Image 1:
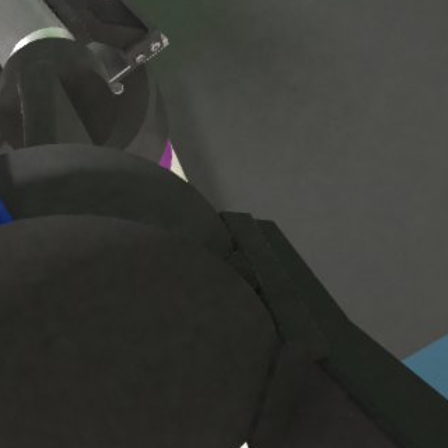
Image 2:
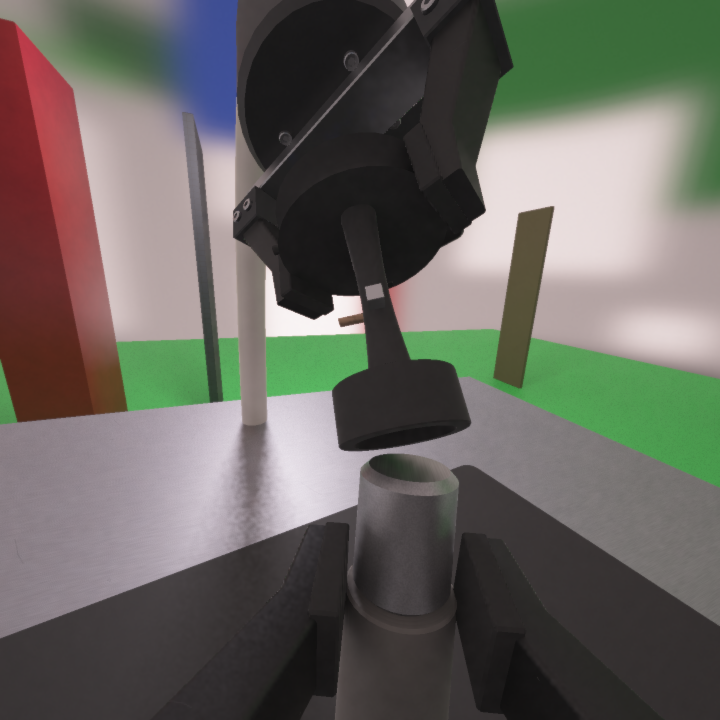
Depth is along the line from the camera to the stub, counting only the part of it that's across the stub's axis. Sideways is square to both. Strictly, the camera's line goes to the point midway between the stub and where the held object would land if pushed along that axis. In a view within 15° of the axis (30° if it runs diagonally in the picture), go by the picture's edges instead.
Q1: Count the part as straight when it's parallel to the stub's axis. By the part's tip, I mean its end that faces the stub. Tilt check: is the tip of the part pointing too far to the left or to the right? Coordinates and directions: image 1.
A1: right

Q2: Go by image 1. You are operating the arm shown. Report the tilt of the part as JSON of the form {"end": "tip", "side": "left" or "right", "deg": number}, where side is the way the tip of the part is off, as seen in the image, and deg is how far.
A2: {"end": "tip", "side": "right", "deg": 15}

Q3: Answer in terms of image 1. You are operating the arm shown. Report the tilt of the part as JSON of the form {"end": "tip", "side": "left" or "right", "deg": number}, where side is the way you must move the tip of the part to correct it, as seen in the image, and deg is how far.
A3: {"end": "tip", "side": "left", "deg": 15}

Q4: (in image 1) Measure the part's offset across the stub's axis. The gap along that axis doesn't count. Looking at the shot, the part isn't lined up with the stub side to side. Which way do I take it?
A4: Right

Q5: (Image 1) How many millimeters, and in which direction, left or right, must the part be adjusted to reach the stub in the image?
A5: 2 mm, right

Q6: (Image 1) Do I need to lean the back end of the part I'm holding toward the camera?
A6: No.

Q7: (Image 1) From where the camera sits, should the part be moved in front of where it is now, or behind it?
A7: in front
